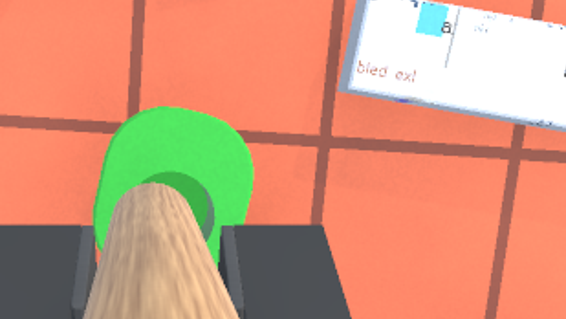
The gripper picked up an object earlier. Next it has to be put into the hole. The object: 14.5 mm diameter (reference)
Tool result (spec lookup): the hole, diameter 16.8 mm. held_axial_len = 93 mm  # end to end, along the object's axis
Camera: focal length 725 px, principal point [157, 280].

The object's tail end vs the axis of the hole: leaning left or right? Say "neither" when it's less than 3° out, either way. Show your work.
Tip at [152, 223]
50 mm back along its center line: [157, 297]
If it were straight, that would be at [149, 274]
The difference has a component of 8.7 px right
At about 9.15 px/mm, that's 8.7 / 9.15 = 1.0 mm
Its tail end leans asin(1.0 / 50) = 1° that way, so its tip points left
Answer: neither
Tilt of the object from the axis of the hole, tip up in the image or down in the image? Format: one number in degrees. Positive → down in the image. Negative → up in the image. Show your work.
Tip at [152, 223]
50 mm back along its center line: [157, 297]
If it were straight, that would be at [149, 274]
The difference has a component of 23.3 px down in the image
At about 8.98 px/mm, that's 23.3 / 8.98 = 2.6 mm
Its tail end leans asin(2.6 / 50) = 3° that way, so its tip points up in the image
Answer: -3
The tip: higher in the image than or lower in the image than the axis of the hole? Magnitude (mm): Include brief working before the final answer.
Tip at [152, 223], hole at [170, 216]
Gap along the axis ≈ 8.6 mm
Pushed straight in, it lands at [152, 218]
Its miss has a component of 1.7 px down in the image
Scale that way ≈ 5.31 px/mm
Offset = 1.7 / 5.31 = 0.3 mm
Answer: lower, 0.3 mm
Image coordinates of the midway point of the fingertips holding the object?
[157, 258]
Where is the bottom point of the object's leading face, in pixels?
[152, 258]
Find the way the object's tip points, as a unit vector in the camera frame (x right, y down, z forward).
[-0.02, -0.24, 0.97]
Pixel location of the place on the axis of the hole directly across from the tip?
[171, 221]
